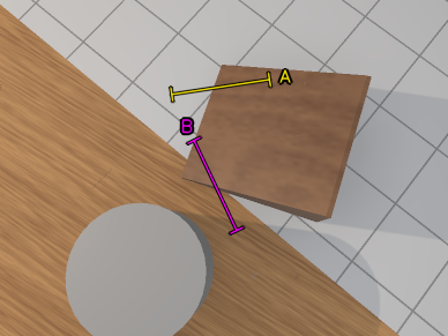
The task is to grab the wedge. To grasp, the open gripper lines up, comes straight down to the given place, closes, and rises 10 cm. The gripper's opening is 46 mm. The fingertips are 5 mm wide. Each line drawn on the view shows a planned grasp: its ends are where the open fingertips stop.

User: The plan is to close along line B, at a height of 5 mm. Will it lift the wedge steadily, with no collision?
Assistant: No.
